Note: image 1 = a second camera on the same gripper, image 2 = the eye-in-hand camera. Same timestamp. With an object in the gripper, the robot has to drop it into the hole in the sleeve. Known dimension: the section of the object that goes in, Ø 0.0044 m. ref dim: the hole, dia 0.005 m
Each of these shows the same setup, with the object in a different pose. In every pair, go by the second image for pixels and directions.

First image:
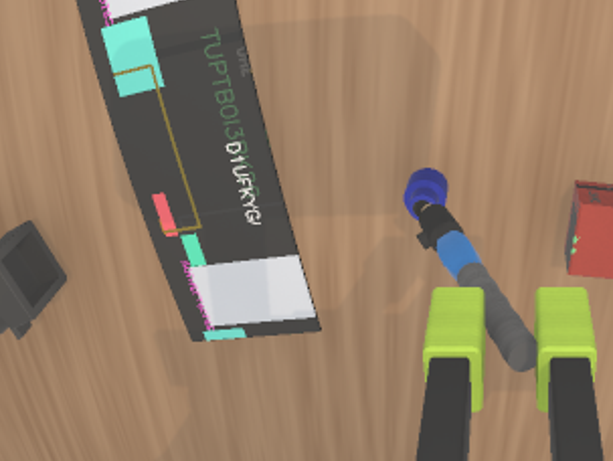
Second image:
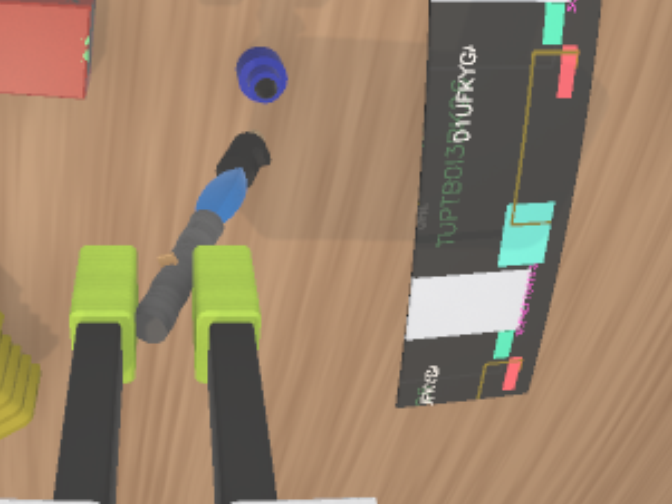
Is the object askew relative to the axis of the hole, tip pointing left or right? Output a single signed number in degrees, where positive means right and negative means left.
20
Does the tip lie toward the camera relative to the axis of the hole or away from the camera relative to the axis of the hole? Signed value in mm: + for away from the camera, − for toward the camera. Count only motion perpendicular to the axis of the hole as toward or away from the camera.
5
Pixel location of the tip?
[255, 138]
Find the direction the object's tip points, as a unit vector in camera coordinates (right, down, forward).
[0.34, -0.59, 0.73]

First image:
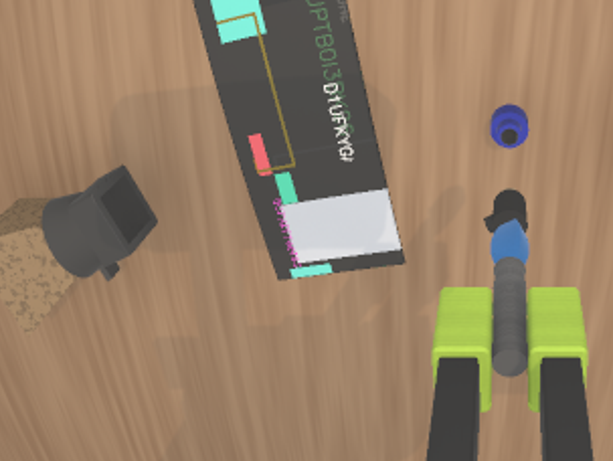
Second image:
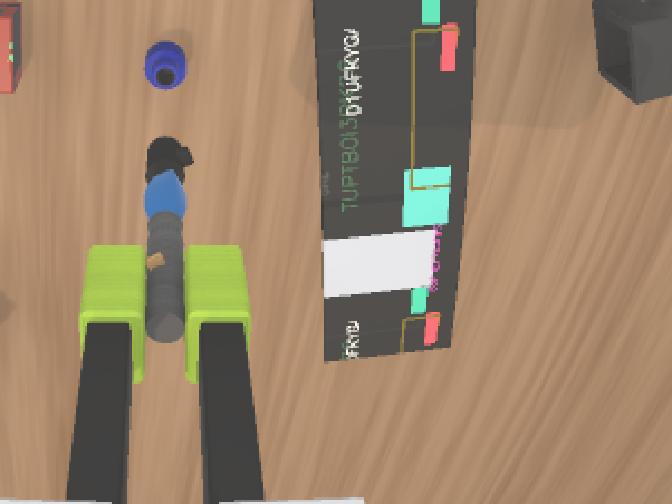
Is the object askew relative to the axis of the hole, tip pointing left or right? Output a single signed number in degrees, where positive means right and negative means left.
0
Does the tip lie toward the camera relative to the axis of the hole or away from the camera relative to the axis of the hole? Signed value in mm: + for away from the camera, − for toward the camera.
0
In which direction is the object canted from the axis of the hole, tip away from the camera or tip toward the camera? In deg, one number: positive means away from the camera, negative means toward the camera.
0
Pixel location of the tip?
[165, 142]
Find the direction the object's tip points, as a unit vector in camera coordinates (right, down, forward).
[0.00, -0.58, 0.81]

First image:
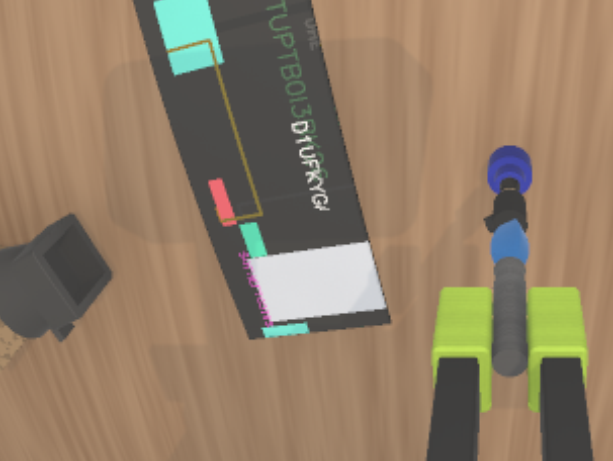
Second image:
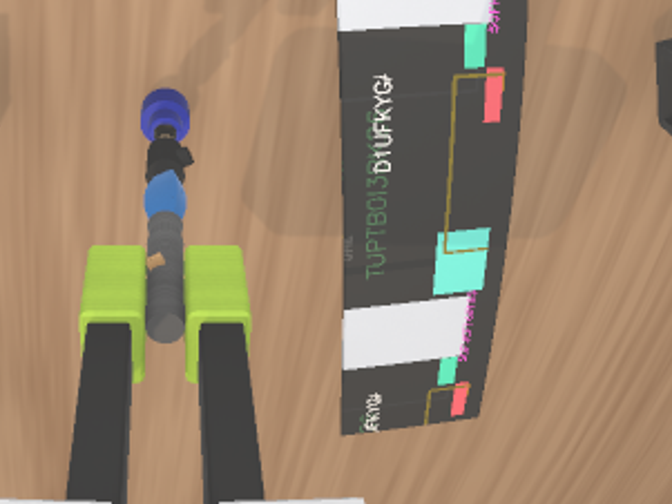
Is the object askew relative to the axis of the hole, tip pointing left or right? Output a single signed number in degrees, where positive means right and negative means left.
0
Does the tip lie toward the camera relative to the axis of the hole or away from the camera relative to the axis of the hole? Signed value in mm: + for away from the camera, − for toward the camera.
0
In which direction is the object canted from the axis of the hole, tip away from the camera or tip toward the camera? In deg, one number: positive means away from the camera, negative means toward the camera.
0
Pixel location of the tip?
[165, 142]
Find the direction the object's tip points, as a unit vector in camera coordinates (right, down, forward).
[0.00, -0.58, 0.81]

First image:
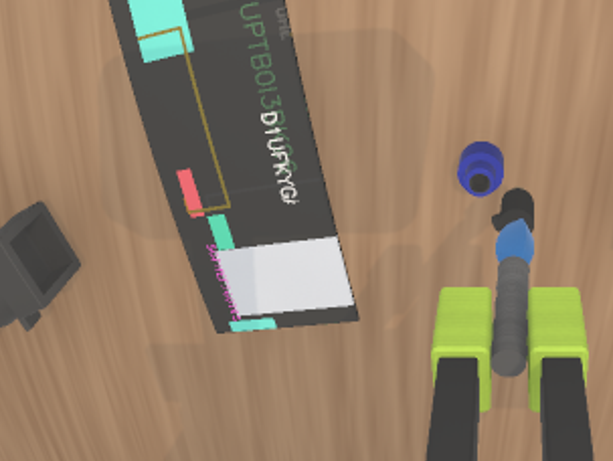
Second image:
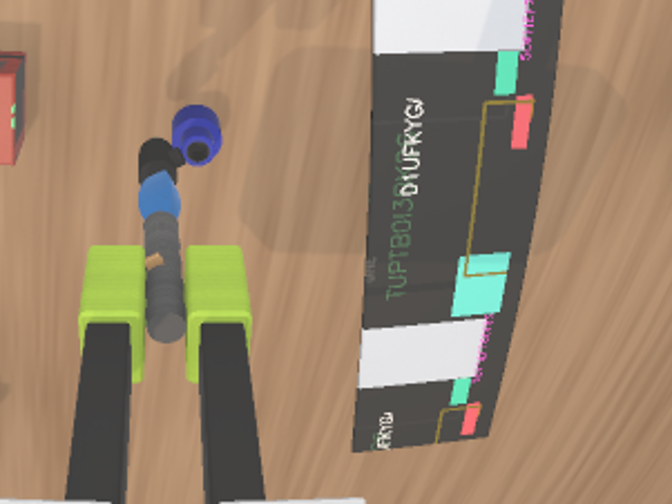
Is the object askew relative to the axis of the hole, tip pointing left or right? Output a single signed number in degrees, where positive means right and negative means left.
-2
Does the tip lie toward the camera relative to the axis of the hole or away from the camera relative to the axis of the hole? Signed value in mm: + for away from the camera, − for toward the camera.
-3
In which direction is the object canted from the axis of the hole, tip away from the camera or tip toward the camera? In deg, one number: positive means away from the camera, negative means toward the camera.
0
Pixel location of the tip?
[156, 144]
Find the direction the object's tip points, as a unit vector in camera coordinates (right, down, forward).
[-0.03, -0.58, 0.82]
